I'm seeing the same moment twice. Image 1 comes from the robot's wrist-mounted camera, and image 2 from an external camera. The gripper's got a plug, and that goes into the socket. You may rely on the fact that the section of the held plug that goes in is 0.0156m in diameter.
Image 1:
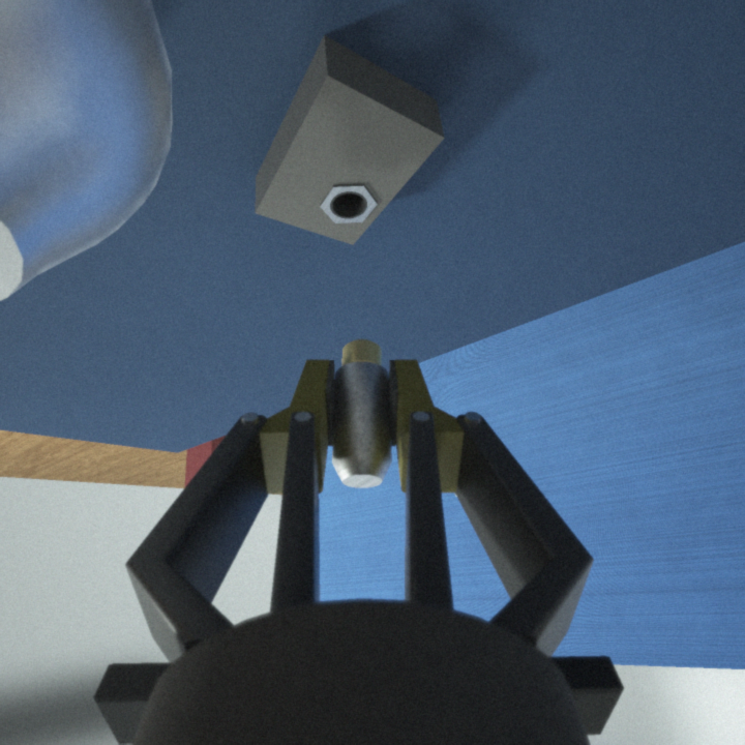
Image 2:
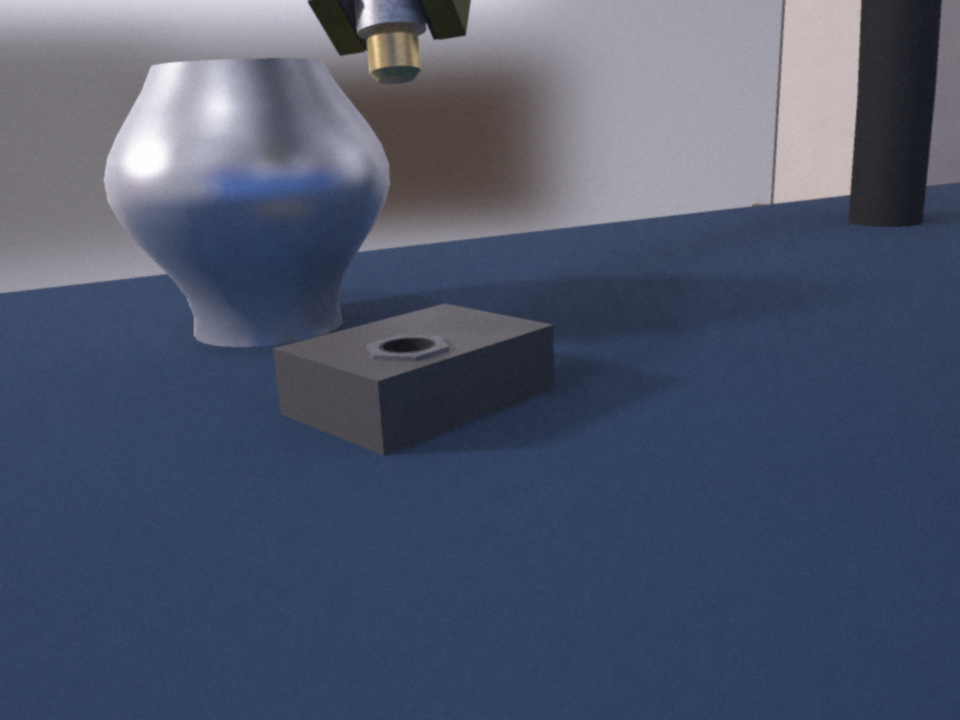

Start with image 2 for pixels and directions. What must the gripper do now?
Tilt the plug's tail end 11 degrees toward the viewer, pivoting on its tip. Shift the plug 2.3 mm to the left and 8.0 mm toward the viewer. Then push it straight in.
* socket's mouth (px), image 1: [348, 205]
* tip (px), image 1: [362, 346]
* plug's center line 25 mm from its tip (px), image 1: [362, 401]
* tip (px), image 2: [396, 80]
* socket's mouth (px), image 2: [407, 345]
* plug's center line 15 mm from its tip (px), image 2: [391, 28]
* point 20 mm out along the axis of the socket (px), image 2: [402, 283]
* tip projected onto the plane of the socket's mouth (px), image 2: [413, 338]
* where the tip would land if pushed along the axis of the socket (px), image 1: [347, 192]
